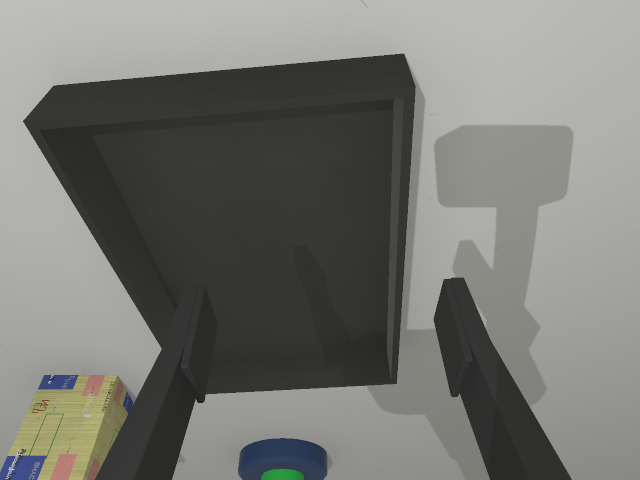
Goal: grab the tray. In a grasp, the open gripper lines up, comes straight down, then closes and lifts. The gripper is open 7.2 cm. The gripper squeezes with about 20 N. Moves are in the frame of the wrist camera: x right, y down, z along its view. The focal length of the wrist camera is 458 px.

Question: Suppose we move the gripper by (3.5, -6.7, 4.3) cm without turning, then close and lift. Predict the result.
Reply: It's held firmly, and lifts cleanly.

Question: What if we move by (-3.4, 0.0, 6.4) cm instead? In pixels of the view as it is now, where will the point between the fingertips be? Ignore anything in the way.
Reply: (250, 283)

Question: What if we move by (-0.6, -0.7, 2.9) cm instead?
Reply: (309, 274)

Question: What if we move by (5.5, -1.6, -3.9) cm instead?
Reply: (562, 258)

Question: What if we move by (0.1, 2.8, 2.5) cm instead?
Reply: (326, 367)

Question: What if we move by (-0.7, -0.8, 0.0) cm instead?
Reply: (304, 278)

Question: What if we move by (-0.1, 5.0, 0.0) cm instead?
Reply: (322, 460)

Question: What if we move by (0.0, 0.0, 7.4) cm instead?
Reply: (323, 281)

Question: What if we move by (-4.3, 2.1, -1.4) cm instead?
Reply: (175, 383)
